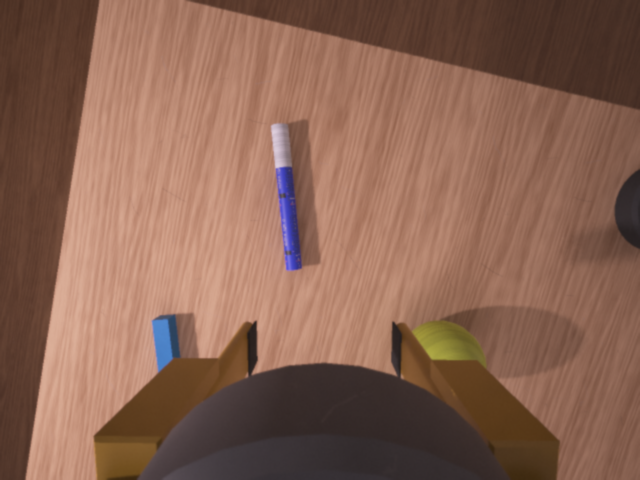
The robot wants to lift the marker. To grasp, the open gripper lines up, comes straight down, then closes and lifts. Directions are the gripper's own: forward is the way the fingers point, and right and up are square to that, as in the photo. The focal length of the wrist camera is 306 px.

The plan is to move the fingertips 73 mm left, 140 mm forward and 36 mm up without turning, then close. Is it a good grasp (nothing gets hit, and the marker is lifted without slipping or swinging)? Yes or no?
No

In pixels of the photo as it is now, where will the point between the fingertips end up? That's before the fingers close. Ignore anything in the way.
[252, 247]

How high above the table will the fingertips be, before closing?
4 mm
